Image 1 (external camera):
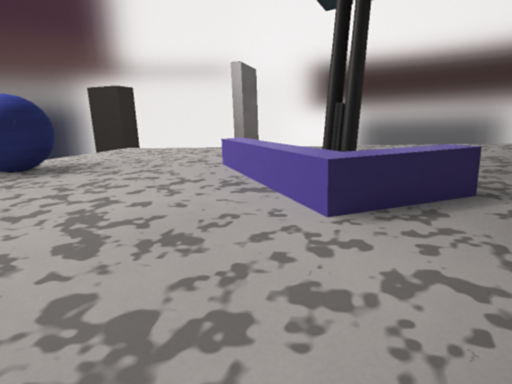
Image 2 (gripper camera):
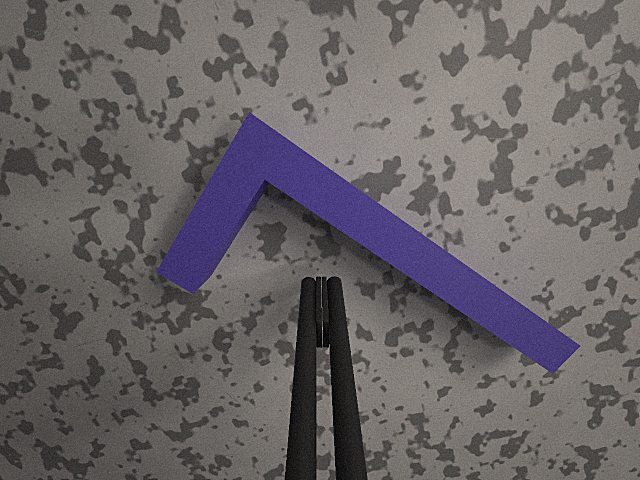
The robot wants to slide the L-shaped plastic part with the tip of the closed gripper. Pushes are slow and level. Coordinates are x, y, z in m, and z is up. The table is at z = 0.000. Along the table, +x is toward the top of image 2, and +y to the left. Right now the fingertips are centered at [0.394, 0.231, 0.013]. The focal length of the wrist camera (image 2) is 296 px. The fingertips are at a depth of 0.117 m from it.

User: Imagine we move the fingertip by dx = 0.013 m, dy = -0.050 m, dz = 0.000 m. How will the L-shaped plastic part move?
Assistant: It slides, and turns counterclockwise by about 15° (seen from above).

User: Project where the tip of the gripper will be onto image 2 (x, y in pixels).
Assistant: [451, 256]

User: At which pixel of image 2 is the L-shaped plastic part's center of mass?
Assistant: [362, 243]

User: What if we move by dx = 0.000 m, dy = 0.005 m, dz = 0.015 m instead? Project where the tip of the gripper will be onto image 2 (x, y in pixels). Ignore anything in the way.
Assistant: [307, 305]
